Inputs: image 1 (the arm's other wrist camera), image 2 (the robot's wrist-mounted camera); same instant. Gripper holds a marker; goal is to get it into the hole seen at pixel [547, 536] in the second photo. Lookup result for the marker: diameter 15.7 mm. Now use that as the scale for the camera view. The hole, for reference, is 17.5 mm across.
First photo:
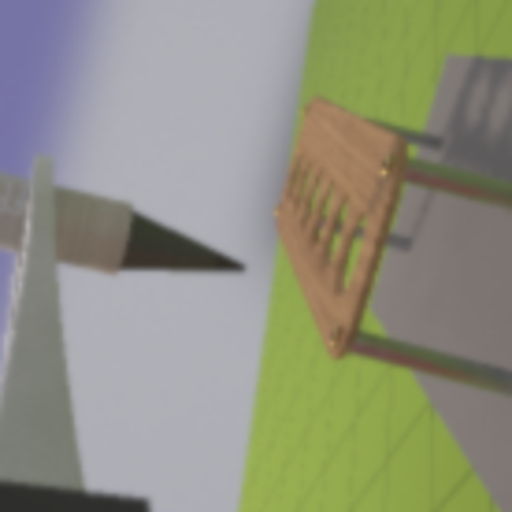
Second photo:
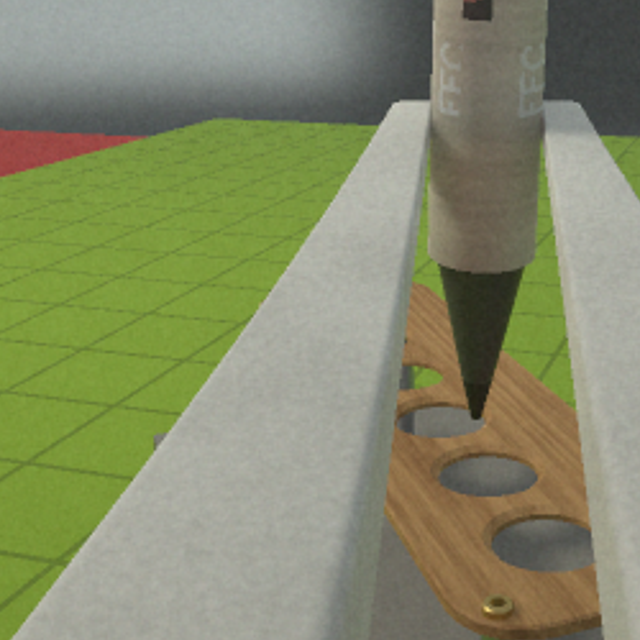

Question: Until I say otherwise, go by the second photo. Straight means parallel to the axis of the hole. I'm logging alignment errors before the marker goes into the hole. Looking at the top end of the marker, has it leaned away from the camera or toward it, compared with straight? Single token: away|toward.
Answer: toward
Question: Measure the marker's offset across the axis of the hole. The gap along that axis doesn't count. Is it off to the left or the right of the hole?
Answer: left
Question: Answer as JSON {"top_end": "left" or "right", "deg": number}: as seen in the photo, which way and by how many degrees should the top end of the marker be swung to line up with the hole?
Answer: {"top_end": "left", "deg": 2}
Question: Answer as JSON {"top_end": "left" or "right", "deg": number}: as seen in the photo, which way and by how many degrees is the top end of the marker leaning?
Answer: {"top_end": "right", "deg": 2}
